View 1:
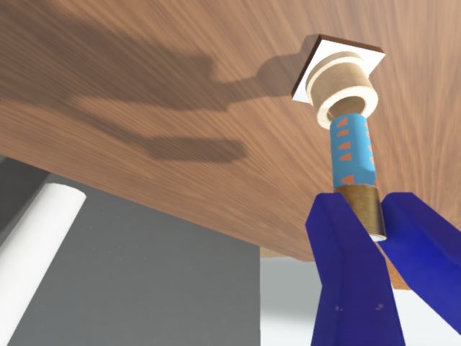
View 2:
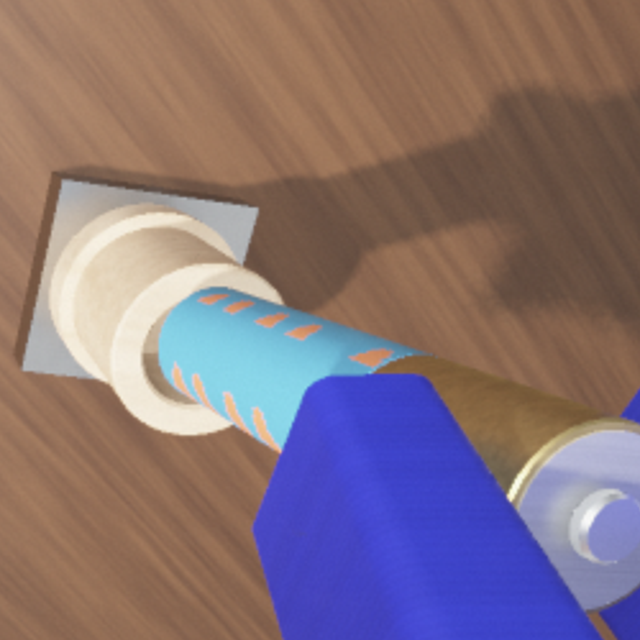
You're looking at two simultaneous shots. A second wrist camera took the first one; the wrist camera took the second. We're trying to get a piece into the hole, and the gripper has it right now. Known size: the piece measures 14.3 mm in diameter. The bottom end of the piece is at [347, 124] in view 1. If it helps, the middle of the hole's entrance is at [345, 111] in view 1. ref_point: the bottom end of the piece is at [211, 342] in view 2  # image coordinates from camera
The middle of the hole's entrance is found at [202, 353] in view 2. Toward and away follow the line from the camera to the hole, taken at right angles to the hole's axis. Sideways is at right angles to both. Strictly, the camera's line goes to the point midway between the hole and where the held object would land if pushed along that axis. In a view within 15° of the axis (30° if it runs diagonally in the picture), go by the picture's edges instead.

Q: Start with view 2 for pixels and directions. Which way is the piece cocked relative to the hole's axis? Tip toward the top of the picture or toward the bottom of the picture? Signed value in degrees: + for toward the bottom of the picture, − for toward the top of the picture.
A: 10
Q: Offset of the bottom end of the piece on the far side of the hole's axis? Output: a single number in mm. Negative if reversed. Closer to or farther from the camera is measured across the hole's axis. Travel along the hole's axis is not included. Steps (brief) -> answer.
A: View 2: tip at [211, 342], hole at [202, 353]
View 1: tip at [347, 124], hole at [345, 111]
Let g be the gap along the axis, d the offset away from view 2's camera, and s the offset downward in view 2
s ≈ -1.6 mm
In view 2 it looks -0.2 mm out along the axis: 0.53 g + 0.85 d + 0.01 s = -0.2
In view 1 it looks 5.7 mm out along the axis: 0.71 g - 0.7 d - 0.09 s = 5.7
Solving: g = 4.7 mm, d = -3.2 mm
Answer: -3.2
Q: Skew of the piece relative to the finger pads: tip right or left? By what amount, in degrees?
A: 10° left
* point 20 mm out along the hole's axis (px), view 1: [358, 144]
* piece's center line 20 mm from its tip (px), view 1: [351, 162]
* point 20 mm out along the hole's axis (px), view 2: [278, 424]
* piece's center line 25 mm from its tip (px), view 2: [347, 406]
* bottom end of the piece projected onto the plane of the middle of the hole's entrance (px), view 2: [196, 329]
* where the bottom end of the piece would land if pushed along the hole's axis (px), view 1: [344, 117]
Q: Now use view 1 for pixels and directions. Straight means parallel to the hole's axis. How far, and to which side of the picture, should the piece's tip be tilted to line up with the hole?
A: 9° to the left
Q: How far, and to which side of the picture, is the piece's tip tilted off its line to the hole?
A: 9° to the right
